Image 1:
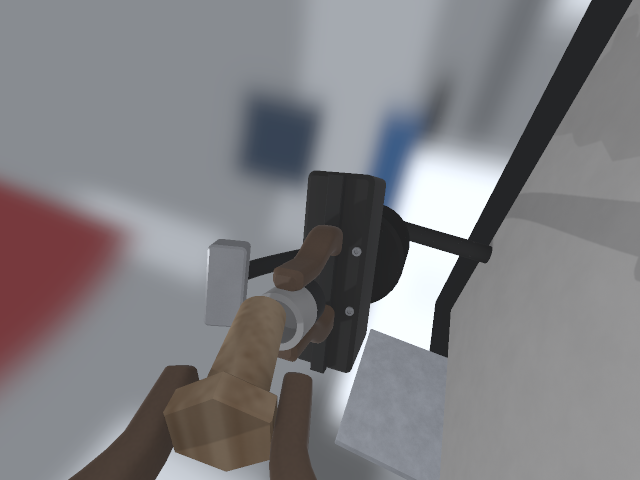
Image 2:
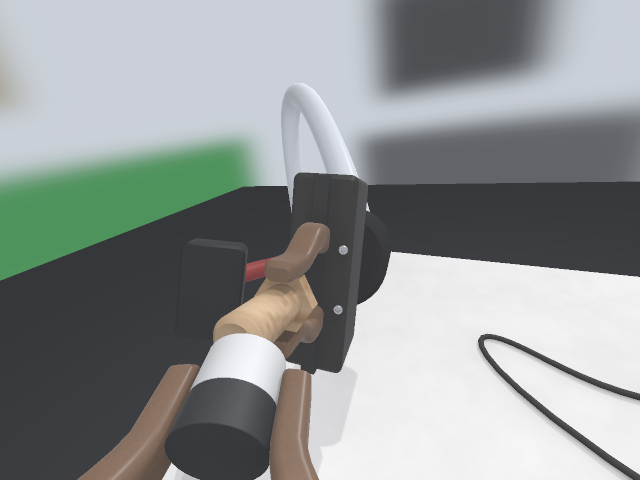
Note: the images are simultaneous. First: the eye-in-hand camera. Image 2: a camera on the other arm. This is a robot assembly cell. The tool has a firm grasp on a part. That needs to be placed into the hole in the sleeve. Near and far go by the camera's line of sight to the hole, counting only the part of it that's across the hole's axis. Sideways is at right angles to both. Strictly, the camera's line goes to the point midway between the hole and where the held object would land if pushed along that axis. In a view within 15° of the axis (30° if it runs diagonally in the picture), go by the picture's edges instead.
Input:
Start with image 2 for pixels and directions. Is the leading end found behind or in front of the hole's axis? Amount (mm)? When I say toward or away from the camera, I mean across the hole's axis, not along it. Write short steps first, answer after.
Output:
Image 2: leading end at (233, 343), hole at (247, 363)
Image 1: leading end at (263, 311), hole at (275, 321)
Let g be the gap along the axis, d the offset away from image 2's camera, and s the offset to the right in image 2
s ≈ -5.6 mm
In image 2 it looks 3.9 mm out along the axis: 0.77 g - 0.64 d - 0.03 s = 3.9
In image 1 it looks -5.5 mm across the axis (down is positive): 0.49 d + 0.87 s = -5.5
Solving: g = 3.8 mm, d = -1.3 mm
Answer: 1.3 mm in front

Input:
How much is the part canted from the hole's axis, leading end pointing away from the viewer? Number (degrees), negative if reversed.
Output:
-13

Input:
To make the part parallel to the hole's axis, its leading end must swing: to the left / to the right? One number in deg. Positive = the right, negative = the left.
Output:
19
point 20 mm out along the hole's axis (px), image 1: (244, 349)
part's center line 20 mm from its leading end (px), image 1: (248, 356)
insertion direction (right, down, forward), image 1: [0.34, -0.15, 0.93]
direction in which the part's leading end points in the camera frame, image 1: [0.05, -0.42, 0.90]
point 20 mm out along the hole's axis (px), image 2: (262, 315)
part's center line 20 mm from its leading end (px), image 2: (264, 318)
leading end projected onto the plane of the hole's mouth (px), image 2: (229, 354)
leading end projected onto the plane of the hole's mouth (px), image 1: (269, 307)
